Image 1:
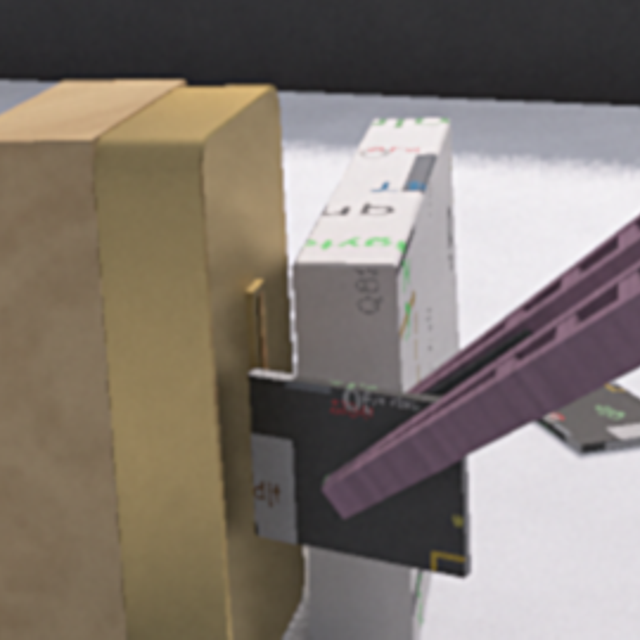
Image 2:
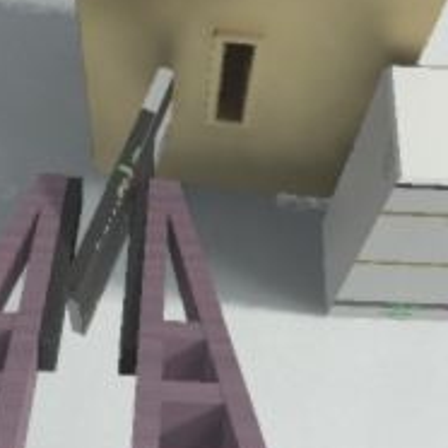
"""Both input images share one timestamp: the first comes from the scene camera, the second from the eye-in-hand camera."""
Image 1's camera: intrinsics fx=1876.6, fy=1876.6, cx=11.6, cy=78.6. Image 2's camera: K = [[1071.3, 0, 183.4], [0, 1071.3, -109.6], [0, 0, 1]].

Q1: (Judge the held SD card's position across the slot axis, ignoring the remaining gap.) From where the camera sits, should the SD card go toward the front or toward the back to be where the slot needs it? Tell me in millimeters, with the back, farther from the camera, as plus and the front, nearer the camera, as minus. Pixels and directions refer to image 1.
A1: +6.5 mm
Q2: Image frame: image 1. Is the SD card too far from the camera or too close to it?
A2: Too close to the camera, by 6.5 mm.
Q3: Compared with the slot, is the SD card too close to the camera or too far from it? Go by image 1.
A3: Too close
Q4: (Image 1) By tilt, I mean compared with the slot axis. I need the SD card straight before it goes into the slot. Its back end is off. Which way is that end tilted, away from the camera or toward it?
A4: Toward the camera.
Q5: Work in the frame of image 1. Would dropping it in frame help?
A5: No
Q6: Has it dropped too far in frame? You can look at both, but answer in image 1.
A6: Yes
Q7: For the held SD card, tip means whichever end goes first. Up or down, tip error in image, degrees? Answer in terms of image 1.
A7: Up 5.6°
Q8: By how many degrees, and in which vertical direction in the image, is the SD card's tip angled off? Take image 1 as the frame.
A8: 5.6° up
